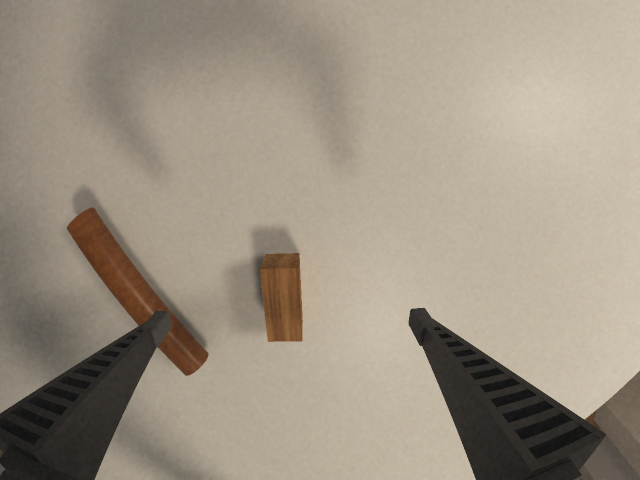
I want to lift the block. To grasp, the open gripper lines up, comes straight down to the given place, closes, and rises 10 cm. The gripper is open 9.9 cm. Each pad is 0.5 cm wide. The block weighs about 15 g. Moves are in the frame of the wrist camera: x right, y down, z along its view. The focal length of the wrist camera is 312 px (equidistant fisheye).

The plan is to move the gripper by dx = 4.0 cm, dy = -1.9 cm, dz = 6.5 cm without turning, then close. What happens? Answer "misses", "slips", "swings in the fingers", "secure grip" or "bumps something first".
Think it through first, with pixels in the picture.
Open fingertips: (281, 263) and (440, 258)
Their height above the table: 0.9 cm
Way in: a finger hits the block at (267, 268).
Answer: bumps something first

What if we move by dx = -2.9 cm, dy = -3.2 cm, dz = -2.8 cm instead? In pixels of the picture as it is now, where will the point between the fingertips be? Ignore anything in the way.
(186, 241)

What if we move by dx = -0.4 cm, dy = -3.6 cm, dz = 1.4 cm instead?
(280, 231)

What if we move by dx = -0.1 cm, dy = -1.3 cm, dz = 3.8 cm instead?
(292, 277)

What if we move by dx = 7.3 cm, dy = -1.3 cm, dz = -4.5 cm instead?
(527, 306)

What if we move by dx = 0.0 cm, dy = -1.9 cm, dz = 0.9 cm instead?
(288, 270)

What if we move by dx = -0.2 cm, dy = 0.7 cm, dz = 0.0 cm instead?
(282, 337)

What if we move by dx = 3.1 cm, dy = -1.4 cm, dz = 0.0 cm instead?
(365, 286)

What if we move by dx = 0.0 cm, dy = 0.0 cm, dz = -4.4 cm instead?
(269, 363)
